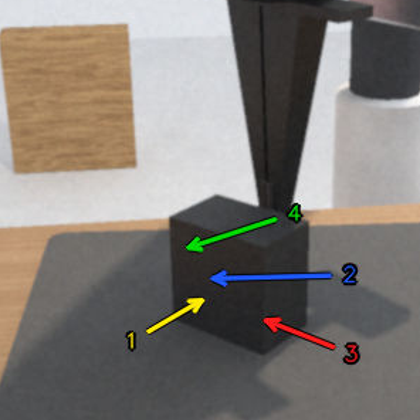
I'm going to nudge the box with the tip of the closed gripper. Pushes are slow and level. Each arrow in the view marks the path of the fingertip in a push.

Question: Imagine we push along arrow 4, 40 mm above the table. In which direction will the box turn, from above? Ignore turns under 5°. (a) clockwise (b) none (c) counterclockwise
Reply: c
